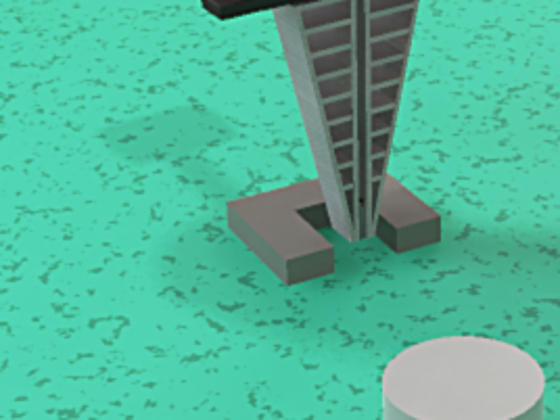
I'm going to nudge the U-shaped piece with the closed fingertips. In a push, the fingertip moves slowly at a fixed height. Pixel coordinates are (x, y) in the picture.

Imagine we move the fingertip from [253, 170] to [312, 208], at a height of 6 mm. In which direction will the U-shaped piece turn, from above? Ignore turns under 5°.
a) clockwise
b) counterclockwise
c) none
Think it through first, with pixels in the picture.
In the picture, it goes mostly right.
The center of mass is at [329, 218].
The push's line passes through the center of mass.
Pushing right, through the center of mass, slides it with almost no turn.
Answer: c
